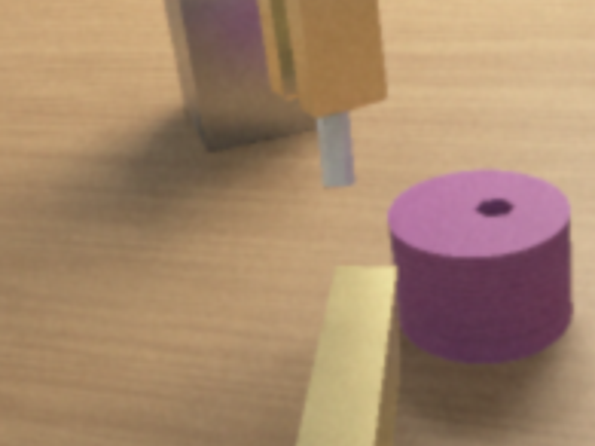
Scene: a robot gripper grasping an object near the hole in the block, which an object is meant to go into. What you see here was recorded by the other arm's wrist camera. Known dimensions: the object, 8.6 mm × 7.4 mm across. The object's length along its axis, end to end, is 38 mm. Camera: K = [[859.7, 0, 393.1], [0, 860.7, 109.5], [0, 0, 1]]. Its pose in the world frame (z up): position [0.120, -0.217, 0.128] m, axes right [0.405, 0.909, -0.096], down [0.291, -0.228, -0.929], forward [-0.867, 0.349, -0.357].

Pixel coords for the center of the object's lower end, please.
(339,186)
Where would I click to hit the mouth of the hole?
(494,207)
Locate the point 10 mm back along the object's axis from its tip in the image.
(335,147)
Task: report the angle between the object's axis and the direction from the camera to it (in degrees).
84.0
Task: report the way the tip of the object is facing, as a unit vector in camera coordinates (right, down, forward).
[0.08, 1.00, 0.02]
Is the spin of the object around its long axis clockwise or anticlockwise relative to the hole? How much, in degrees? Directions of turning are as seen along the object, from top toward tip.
Can't tell exactly from this view: somewhere between 10.0 degrees clockwise and 33.0 degrees anticlockwise. A closer look or another angle would help.
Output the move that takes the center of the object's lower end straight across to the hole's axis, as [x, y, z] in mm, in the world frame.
[28.9, 29.3, 0.0]
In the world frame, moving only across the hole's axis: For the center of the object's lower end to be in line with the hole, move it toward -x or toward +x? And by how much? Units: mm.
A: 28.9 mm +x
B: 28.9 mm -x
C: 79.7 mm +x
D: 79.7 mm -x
A
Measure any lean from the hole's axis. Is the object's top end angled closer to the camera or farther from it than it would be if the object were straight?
It's angled farther from the camera.
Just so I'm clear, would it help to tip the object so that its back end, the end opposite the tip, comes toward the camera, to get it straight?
Yes
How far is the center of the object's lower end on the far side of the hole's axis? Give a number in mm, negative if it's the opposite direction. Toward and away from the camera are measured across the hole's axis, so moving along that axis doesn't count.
+15.3
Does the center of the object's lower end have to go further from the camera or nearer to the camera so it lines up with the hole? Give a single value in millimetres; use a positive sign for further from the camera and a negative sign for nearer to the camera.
-15.3
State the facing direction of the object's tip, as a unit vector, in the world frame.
[0.30, -0.14, -0.94]
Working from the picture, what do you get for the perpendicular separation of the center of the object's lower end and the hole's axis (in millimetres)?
41.2
